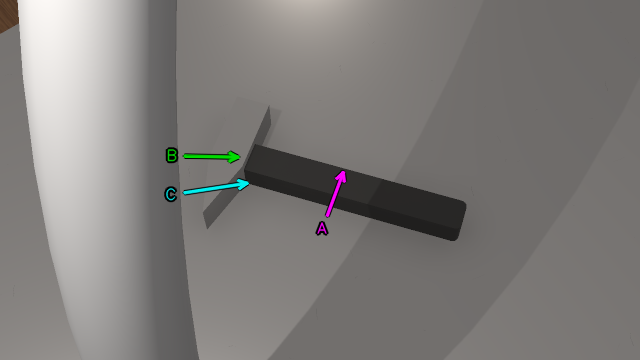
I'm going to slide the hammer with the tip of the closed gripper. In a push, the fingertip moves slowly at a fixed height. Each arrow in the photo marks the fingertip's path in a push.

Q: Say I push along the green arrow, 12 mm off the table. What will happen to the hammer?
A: It slides along with almost no turn.
